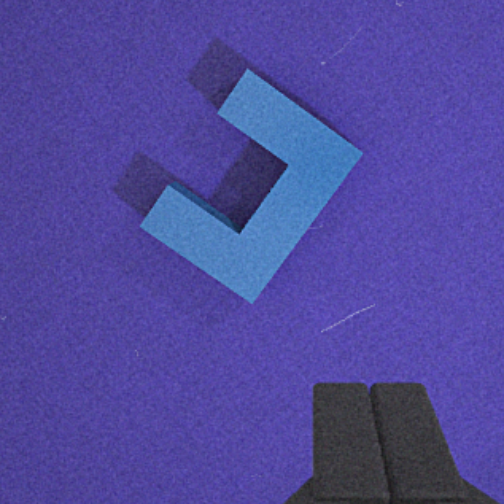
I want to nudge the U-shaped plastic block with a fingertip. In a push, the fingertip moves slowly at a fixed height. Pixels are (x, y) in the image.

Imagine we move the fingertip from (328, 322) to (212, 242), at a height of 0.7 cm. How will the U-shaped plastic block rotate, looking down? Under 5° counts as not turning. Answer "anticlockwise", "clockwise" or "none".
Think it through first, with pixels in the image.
In the image, it goes mostly left.
The center of mass is at (259, 194).
The push's line passes below the center of mass.
Pushing left, below the center of mass, turns it clockwise.
Answer: clockwise
